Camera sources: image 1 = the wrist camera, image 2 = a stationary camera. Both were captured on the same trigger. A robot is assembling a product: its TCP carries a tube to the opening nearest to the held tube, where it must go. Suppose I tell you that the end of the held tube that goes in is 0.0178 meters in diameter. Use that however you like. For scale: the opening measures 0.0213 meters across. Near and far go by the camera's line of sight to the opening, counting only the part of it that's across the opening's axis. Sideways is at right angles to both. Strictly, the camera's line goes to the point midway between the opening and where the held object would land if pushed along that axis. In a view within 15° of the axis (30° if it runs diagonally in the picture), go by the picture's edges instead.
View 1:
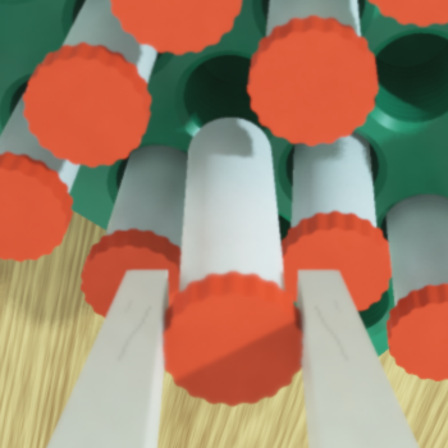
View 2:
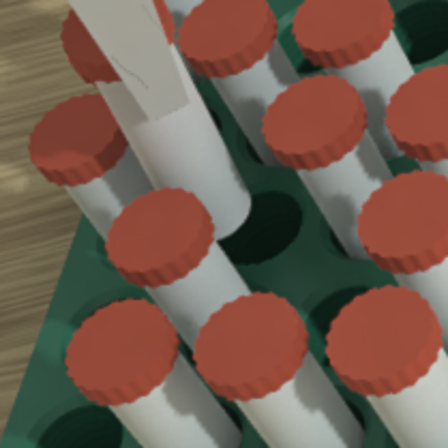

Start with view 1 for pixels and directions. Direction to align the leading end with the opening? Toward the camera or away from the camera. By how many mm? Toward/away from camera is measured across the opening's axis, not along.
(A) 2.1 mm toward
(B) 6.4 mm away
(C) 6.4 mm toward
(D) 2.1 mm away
C

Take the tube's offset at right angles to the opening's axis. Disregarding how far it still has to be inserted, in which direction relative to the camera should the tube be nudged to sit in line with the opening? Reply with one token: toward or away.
toward

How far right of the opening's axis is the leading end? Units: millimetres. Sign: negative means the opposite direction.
1.4

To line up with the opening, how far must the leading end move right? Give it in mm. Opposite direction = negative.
-1.4

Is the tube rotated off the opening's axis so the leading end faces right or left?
Left

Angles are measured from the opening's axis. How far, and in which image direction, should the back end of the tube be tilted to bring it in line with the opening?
4° to the left

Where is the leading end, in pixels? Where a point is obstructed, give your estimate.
[229, 153]

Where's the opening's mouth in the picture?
[230, 103]

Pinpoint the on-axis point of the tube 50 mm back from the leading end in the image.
[232, 289]

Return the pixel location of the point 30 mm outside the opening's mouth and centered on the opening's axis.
[219, 177]

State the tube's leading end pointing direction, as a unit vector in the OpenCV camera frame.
[-0.01, -0.53, 0.85]

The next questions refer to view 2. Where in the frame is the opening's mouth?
[256, 223]

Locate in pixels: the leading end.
[213, 212]

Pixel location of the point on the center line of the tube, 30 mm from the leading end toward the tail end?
[171, 132]

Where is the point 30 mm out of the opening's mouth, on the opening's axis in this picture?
[203, 142]

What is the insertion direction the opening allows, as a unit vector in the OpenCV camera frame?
[0.25, 0.64, 0.73]

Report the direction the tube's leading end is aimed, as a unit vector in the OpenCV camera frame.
[0.15, 0.62, 0.77]

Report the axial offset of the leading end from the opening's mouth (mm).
10.5 mm

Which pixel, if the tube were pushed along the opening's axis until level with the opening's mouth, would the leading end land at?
[232, 239]

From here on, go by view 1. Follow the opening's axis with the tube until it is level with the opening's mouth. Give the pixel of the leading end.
[233, 129]

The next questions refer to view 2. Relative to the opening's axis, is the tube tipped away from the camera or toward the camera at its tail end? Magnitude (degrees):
Toward, 5°

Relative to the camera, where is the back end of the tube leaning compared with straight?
Toward the camera

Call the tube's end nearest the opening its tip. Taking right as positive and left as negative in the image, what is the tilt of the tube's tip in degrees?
-4°
